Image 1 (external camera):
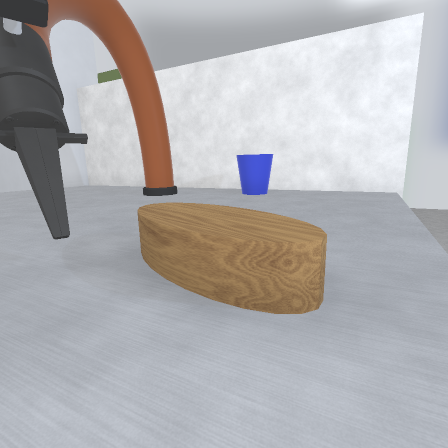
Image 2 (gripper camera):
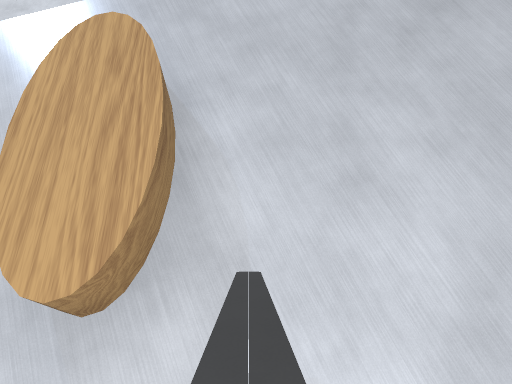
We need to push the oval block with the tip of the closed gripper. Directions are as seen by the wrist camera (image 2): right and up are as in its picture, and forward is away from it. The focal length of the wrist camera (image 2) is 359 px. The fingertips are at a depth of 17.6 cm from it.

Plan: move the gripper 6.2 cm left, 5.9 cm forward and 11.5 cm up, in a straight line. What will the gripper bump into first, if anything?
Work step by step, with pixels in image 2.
Path of the gripper's tip: (248, 275) to (156, 78)
Height above the table: 2.3 cm to 2.3 cm
After 9.7 cm, a finger hits the oval block at (157, 142).
Answer: The oval block

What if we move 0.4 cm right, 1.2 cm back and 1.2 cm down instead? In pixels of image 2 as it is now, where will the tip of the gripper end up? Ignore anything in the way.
(257, 306)

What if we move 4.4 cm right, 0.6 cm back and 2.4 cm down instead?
(340, 329)

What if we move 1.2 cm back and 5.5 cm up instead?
(248, 161)

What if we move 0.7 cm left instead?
(233, 275)
